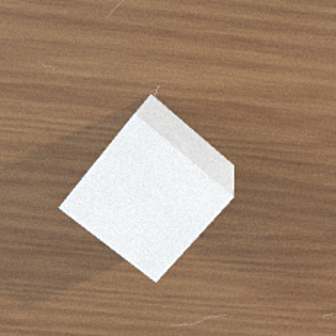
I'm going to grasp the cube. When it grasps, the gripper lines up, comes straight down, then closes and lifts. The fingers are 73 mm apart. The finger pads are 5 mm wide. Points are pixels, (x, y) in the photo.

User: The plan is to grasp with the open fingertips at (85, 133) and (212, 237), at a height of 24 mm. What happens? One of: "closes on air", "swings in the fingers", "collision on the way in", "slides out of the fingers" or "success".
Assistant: success
